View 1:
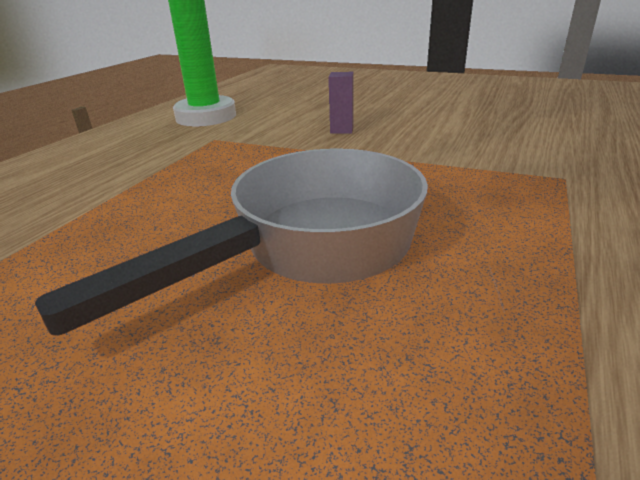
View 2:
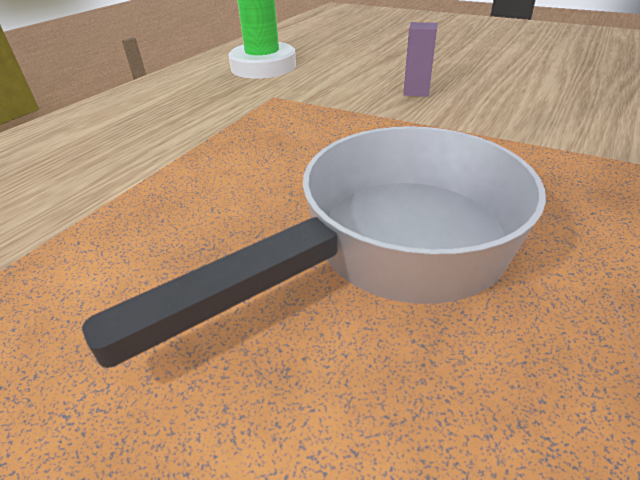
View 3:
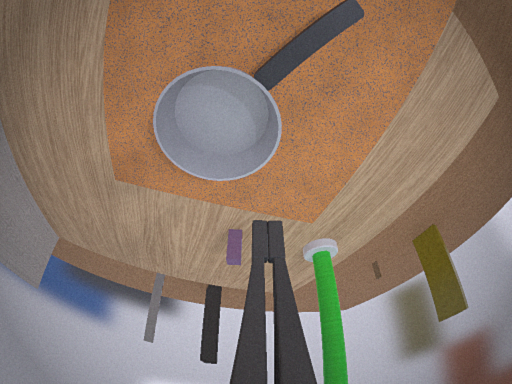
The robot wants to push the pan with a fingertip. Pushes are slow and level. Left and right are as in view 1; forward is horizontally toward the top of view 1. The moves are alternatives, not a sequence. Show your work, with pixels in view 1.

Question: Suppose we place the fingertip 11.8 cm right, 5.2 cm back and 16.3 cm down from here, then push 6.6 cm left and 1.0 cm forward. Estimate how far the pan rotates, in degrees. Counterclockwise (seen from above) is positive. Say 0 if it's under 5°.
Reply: Center of mass: (320, 221)
Path: (426, 260) to (330, 255)
Looking along the push, its line passes 3.9 cm left of the center of mass.
Pushing on the left turns it clockwise.
Answer: -25

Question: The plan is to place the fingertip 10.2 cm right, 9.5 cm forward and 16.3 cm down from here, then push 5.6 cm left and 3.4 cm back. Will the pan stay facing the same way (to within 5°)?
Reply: Center of mass: (320, 221)
Path: (379, 175) to (321, 192)
Looking along the push, its line passes 5.3 cm right of the center of mass.
Pushing on the right turns it counterclockwise.
Answer: No

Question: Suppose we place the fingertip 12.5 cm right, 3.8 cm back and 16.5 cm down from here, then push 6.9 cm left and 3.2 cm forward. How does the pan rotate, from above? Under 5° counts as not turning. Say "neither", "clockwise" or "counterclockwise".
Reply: Center of mass: (320, 221)
Path: (431, 251) to (333, 231)
The line of the push goes through the center of mass.
That leaves almost no lever to turn it.
Answer: neither

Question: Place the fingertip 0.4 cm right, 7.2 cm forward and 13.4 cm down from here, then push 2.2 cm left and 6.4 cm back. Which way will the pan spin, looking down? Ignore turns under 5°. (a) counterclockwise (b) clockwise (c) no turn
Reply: Center of mass: (320, 221)
Path: (272, 159) to (237, 191)
Looking along the push, its line passes 6.3 cm right of the center of mass.
Pushing on the right turns it counterclockwise.
Answer: a
